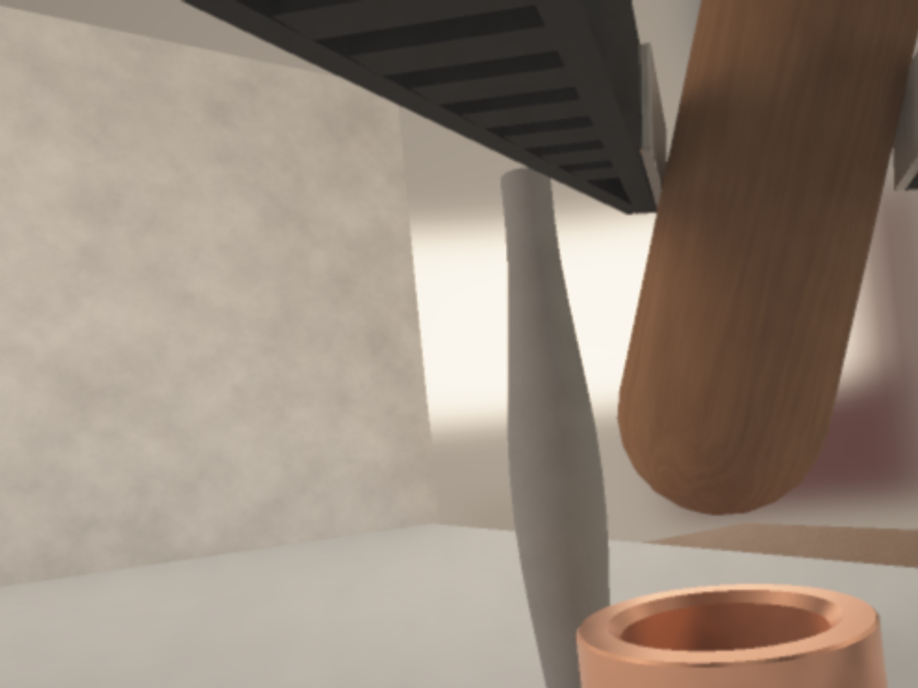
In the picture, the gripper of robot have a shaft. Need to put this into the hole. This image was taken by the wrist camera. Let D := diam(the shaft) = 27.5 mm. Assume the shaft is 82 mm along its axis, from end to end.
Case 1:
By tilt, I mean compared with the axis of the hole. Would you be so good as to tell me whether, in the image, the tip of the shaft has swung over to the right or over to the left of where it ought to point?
It has swung 18° over to the left.

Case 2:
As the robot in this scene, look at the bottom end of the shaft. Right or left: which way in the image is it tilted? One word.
left

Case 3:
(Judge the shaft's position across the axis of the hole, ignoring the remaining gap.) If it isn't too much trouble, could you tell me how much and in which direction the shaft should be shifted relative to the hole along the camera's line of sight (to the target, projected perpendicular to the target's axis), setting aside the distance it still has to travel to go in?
1.5 mm away from the camera

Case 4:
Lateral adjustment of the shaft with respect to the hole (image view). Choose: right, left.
Right
